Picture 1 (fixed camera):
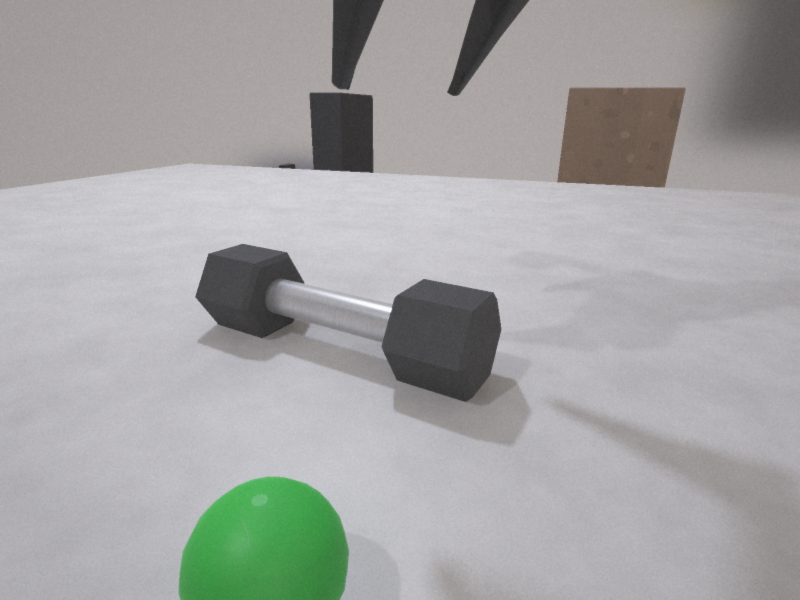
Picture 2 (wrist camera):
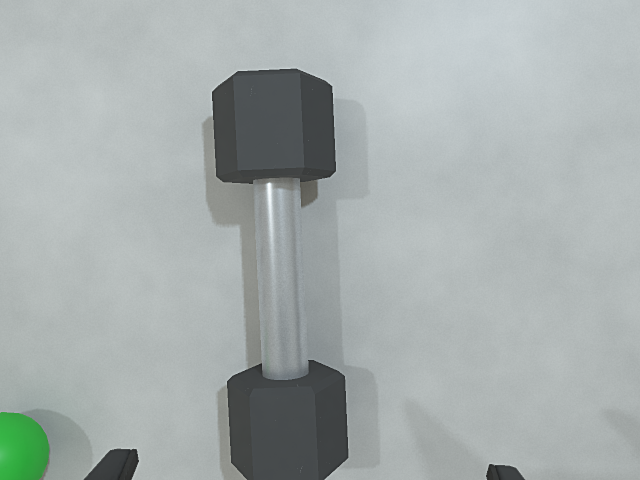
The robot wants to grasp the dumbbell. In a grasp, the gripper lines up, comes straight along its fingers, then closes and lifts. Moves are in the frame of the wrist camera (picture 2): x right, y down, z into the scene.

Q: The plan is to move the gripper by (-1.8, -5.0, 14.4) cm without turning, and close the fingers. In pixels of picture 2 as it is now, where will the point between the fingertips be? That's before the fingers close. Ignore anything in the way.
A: (284, 259)

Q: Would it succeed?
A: Yes.

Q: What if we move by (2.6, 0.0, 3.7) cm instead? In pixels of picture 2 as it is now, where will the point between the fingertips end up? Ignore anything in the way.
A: (390, 417)

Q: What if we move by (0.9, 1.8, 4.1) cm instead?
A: (339, 463)

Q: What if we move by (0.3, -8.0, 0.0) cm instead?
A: (324, 169)

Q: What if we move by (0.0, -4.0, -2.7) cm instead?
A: (310, 334)

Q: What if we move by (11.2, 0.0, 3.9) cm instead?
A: (634, 414)
